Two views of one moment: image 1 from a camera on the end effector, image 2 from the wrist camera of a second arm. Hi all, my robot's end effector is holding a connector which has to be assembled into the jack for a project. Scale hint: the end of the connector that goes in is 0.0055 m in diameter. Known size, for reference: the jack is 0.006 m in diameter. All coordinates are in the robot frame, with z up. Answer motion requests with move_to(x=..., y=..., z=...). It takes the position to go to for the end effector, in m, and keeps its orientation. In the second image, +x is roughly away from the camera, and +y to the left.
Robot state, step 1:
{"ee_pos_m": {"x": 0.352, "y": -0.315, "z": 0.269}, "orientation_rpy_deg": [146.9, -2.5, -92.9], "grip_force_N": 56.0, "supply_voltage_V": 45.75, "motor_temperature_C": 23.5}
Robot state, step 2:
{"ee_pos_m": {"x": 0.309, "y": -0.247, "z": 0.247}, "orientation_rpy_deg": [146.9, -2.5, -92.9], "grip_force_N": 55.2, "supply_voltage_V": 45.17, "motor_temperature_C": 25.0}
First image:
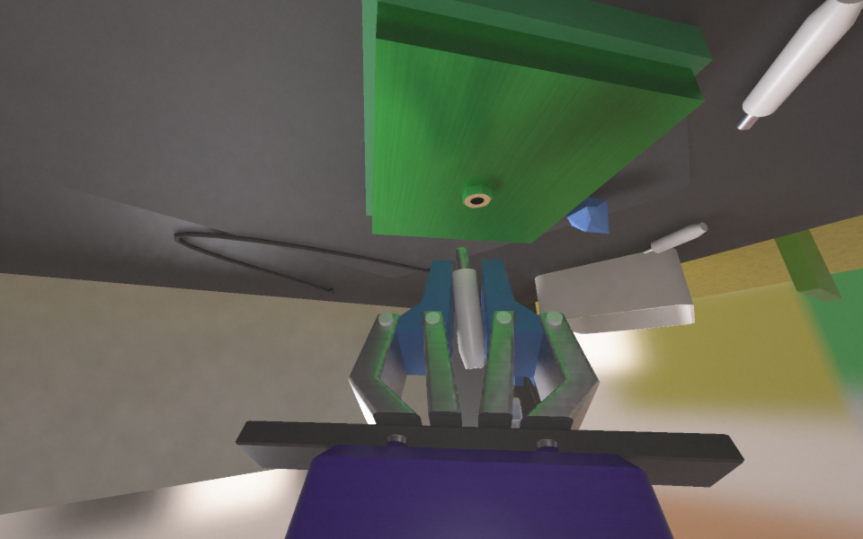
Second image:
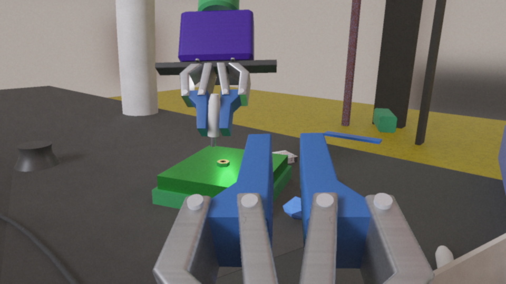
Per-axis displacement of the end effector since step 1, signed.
{"x": -0.043, "y": 0.068, "z": -0.022}
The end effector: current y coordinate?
-0.247 m
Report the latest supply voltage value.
45.17 V
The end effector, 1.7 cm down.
move_to(x=0.309, y=-0.247, z=0.230)
